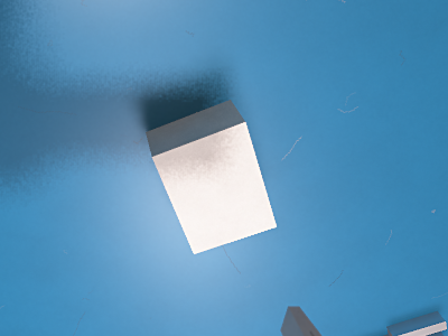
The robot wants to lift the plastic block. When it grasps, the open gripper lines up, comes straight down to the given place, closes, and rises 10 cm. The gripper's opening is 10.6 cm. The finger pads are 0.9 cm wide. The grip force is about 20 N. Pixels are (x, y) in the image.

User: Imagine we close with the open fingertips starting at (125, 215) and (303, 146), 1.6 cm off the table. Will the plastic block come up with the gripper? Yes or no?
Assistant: Yes
